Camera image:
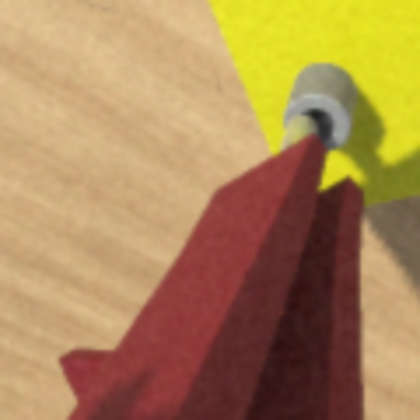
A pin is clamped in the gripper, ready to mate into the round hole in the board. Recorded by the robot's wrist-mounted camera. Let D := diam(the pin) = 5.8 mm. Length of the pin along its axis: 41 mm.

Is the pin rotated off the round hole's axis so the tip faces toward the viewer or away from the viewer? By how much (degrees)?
Unclear from this view: probably between 19 deg toward and 35 deg away. A closer look or another angle would help.
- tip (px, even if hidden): [303, 126]
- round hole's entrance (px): [316, 125]
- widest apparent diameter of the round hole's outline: 37 px
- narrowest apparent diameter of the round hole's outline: 31 px
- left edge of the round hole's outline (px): [298, 120]
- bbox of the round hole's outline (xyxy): [298, 109, 334, 140]
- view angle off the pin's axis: 31 deg
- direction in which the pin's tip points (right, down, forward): [0.00, -0.56, 0.83]
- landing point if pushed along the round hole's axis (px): [304, 123]
